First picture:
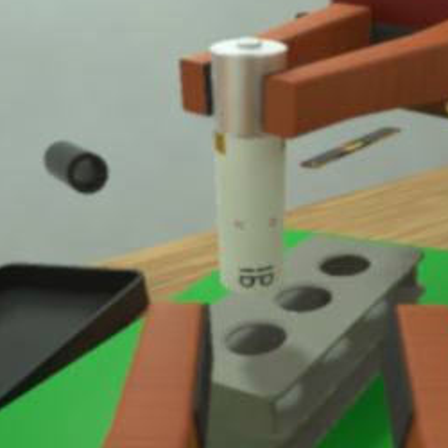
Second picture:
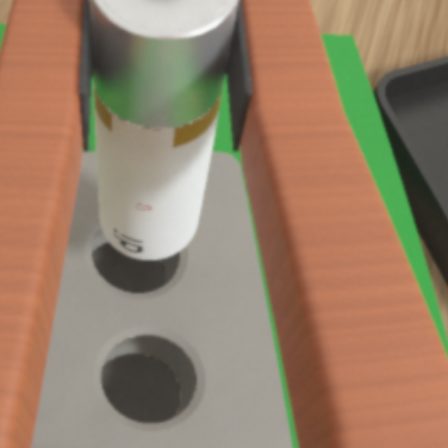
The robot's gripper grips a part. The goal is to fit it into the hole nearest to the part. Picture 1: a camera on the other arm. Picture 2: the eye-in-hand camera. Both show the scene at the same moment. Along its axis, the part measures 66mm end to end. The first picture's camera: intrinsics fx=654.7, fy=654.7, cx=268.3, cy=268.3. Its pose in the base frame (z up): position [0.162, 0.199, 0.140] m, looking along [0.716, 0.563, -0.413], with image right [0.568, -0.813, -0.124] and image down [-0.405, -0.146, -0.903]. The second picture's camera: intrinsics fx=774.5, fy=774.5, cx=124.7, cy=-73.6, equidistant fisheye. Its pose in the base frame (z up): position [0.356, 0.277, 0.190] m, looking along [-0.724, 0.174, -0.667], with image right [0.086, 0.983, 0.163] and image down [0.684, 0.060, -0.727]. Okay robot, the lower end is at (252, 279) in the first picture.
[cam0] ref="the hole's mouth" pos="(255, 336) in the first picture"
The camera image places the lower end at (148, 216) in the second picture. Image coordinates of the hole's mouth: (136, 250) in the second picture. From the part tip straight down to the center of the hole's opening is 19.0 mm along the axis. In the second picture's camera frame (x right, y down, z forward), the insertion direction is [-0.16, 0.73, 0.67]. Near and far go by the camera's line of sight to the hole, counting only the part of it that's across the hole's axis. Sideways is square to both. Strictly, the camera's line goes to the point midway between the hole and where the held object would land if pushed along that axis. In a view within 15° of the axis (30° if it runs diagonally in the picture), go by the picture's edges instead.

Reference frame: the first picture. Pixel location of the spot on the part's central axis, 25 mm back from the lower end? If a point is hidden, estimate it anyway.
(251, 199)

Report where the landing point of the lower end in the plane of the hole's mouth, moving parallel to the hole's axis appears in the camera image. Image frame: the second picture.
(131, 255)

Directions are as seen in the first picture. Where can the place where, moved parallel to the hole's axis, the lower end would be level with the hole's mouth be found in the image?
(260, 335)

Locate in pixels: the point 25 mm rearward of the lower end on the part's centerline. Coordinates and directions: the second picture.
(153, 148)

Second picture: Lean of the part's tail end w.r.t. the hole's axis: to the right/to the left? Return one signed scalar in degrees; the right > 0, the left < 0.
-8

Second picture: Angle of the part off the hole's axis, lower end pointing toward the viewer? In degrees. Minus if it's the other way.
-4

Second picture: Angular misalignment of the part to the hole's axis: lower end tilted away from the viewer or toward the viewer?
Away

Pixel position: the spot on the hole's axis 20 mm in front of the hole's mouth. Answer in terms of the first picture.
(246, 276)

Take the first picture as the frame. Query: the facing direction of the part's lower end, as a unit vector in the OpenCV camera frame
[0.00, 0.86, 0.50]

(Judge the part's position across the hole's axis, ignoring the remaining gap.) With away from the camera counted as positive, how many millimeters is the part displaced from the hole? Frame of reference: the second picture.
-1 mm

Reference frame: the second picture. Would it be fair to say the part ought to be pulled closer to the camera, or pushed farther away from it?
pushed
